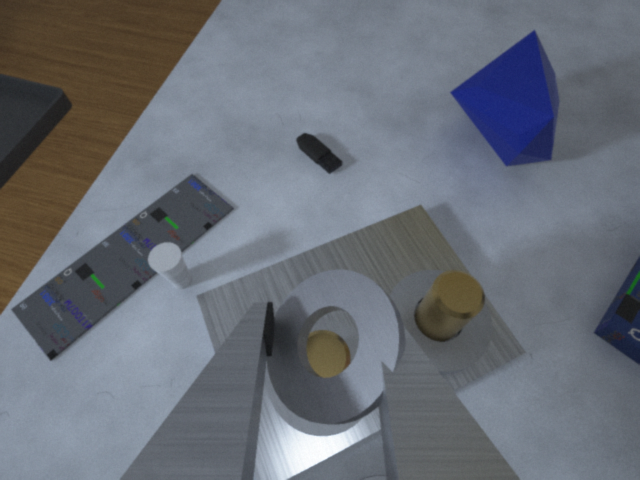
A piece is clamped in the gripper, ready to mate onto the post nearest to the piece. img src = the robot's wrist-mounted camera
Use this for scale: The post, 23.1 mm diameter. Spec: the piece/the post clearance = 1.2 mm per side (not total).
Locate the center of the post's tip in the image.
(322, 356)
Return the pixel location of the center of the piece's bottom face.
(335, 344)
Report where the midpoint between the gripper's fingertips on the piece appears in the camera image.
(319, 313)
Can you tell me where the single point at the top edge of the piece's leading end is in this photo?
(333, 276)
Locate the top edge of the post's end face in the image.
(322, 333)
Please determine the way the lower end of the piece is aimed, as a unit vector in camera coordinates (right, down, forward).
[0.51, 0.40, 0.76]
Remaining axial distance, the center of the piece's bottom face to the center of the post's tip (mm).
Can't tell exactly when looking along the axis: about 10 to 28 mm. A side view would settle it.
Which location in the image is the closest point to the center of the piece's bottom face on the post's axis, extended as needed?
(322, 346)
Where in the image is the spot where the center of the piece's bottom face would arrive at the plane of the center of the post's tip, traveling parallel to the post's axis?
(334, 353)
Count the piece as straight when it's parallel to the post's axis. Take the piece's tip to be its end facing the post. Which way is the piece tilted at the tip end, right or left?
Right
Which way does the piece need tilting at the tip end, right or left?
Left
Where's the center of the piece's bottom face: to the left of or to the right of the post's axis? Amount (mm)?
5 mm right
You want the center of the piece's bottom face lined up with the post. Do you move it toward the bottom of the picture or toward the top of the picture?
Down
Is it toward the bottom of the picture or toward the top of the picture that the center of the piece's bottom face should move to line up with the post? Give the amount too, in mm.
1 mm down
